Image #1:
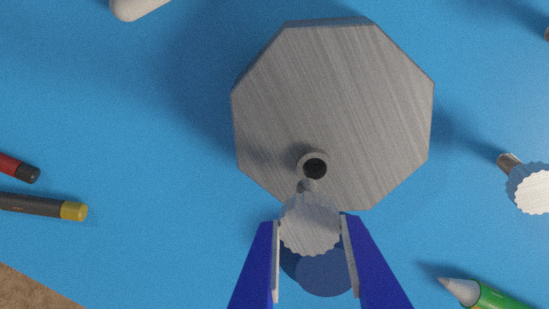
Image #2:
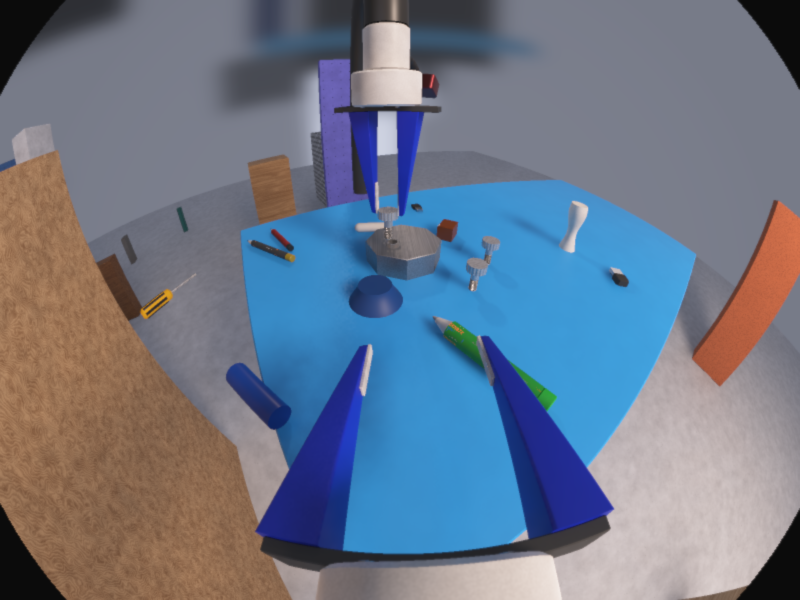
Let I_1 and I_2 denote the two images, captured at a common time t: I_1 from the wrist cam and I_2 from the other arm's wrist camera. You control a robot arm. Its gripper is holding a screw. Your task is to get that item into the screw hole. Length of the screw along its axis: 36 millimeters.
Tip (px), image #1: (307, 187)
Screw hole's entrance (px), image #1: (314, 168)
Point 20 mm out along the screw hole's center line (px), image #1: (317, 189)
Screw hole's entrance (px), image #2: (392, 241)
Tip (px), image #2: (388, 237)
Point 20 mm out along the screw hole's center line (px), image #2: (393, 226)
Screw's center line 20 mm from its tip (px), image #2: (388, 222)
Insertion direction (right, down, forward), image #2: [-0.02, 0.77, 0.63]
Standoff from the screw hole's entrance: 7 mm
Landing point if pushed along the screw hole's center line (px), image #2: (388, 243)
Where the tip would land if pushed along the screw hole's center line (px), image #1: (306, 179)
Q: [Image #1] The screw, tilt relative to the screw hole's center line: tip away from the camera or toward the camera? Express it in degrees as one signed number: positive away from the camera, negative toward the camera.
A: 1
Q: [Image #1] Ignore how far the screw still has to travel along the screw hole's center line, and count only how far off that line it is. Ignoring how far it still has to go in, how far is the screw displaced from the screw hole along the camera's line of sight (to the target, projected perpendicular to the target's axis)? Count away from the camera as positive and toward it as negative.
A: +5 mm
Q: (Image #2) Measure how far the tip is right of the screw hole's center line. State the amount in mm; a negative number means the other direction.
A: -6
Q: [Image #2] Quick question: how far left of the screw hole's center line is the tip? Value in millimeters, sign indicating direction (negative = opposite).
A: 6
